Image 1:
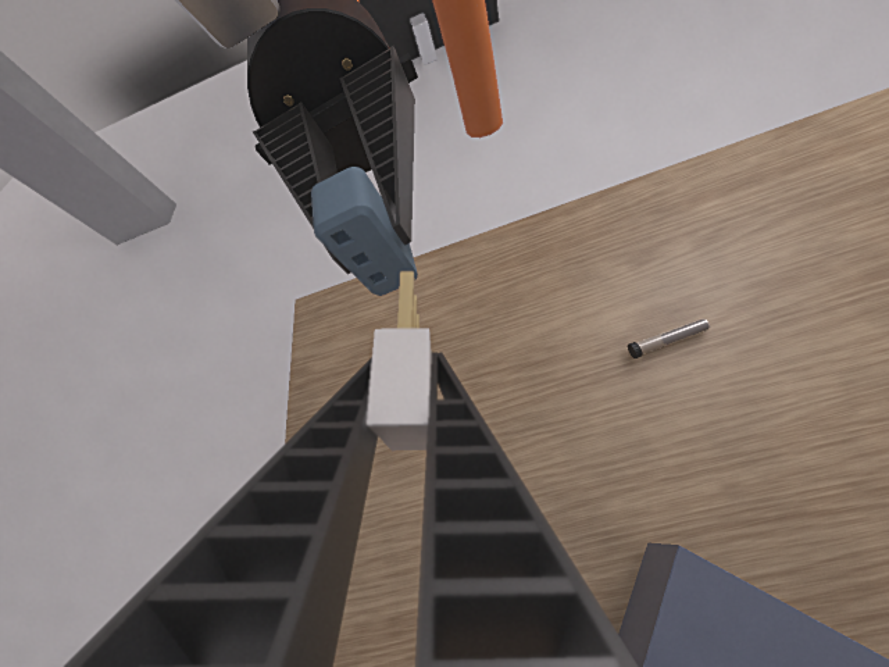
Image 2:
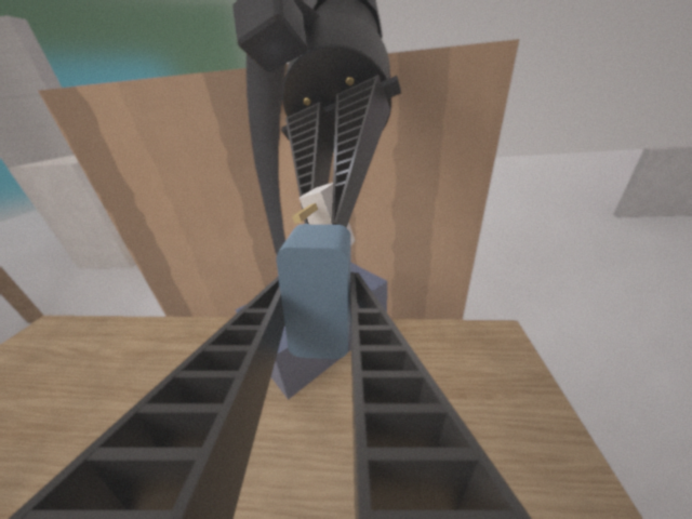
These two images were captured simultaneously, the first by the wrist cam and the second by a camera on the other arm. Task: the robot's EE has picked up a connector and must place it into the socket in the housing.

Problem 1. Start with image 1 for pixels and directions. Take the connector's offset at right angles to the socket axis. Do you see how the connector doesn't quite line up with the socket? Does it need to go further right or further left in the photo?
It needs to go further left.

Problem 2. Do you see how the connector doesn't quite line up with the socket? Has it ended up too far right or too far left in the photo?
It's ended up too far right.

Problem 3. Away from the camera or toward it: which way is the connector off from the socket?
toward

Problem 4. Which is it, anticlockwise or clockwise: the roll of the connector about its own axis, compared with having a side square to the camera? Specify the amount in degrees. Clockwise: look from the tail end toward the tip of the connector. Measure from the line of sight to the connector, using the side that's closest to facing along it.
anticlockwise, 6°

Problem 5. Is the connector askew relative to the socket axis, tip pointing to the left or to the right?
right

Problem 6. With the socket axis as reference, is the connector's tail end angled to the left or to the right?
left

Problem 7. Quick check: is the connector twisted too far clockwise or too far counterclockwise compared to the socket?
clockwise

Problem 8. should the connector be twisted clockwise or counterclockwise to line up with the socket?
counterclockwise

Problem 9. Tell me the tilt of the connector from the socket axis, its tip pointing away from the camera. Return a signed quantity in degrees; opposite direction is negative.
-4

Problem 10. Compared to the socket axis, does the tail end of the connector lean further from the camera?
yes
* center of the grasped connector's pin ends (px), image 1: [411, 298]
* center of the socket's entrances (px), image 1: [360, 260]
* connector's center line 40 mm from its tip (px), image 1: [406, 427]
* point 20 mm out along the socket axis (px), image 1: [367, 305]
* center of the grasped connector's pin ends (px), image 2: [306, 242]
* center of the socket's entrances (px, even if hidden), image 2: [332, 269]
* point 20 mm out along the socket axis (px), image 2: [337, 248]
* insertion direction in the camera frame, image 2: [-0.06, 0.46, -0.89]
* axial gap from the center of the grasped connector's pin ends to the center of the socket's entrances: 24.4 mm
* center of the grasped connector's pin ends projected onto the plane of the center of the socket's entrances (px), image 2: [294, 268]
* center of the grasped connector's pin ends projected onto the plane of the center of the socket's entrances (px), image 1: [398, 243]

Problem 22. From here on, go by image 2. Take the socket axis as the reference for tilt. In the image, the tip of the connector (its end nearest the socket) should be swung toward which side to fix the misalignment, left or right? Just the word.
right

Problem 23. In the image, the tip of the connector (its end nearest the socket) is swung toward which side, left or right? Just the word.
left
